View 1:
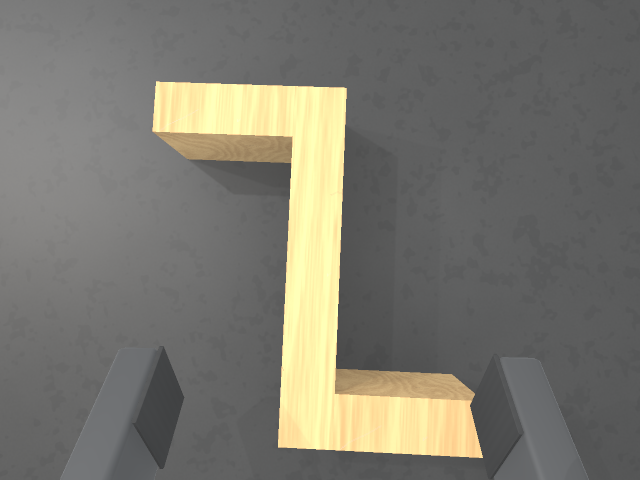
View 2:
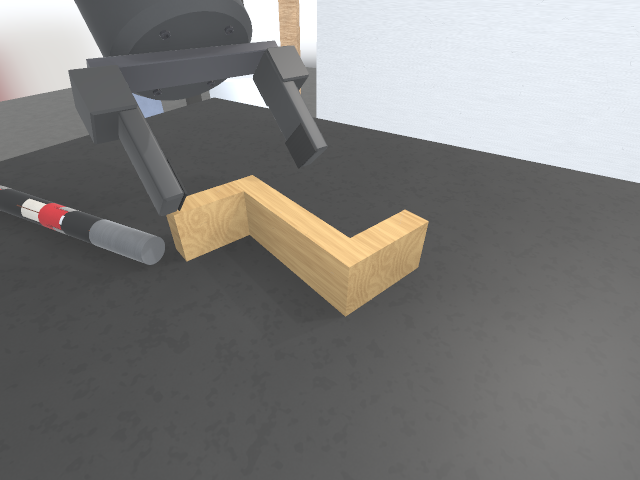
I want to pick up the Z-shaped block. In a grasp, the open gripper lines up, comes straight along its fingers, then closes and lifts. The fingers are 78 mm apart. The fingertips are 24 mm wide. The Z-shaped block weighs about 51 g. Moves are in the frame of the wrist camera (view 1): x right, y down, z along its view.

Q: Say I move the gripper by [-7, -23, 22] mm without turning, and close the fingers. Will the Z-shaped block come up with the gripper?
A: Yes
